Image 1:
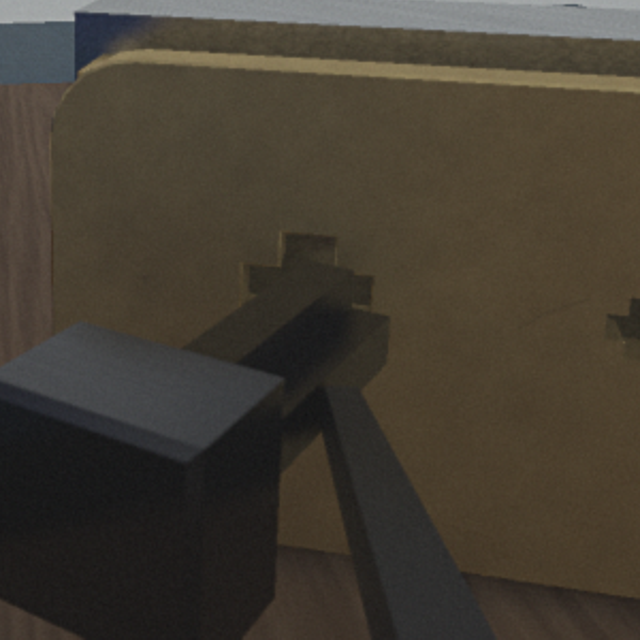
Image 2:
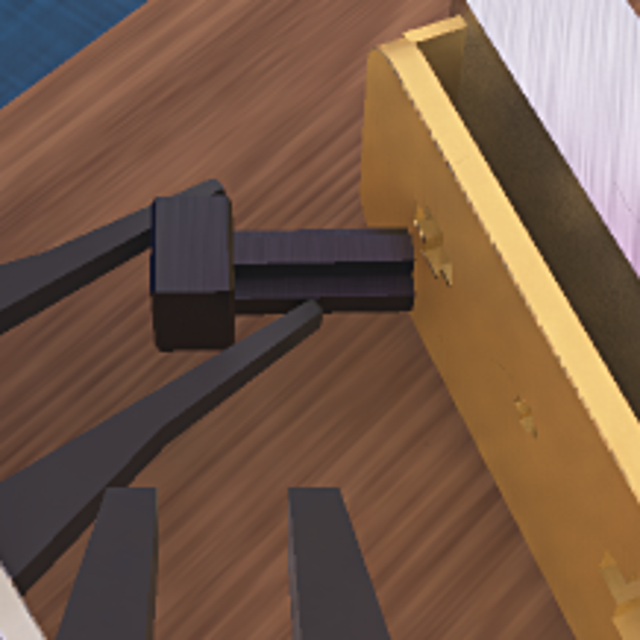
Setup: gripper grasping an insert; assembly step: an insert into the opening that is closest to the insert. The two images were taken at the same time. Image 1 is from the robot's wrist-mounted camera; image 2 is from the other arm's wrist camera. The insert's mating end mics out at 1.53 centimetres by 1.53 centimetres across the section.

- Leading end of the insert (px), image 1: [327, 325]
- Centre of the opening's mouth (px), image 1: [305, 295]
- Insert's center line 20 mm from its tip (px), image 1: [249, 391]
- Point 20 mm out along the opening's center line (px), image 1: [287, 370]
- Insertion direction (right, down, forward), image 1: [0.22, -0.26, 0.94]
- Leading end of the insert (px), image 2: [410, 269]
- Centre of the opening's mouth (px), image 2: [432, 243]
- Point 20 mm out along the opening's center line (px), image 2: [336, 276]
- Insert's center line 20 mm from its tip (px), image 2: [305, 271]
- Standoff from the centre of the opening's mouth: 6.2 mm
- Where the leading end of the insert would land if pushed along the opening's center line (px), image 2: [439, 258]
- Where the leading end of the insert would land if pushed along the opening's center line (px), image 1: [331, 303]

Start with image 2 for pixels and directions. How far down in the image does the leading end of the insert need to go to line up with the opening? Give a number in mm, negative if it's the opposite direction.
-3.2

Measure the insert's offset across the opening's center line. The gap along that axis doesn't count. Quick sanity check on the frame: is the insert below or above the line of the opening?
Below

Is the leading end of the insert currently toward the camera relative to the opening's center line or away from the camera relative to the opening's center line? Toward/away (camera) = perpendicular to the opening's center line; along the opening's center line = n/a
Toward

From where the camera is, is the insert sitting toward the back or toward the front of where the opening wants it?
front

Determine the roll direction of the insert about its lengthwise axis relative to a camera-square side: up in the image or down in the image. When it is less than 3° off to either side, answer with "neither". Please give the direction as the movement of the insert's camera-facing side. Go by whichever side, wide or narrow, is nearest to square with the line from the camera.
Up

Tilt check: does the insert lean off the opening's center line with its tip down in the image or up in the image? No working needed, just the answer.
Down

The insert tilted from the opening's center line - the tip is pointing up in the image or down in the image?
Down

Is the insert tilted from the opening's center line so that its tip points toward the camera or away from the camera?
Toward

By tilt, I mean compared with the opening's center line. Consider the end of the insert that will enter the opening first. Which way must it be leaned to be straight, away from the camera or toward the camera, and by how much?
Away from the camera, 8°

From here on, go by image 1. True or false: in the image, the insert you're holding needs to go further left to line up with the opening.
True

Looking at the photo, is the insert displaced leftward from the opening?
No
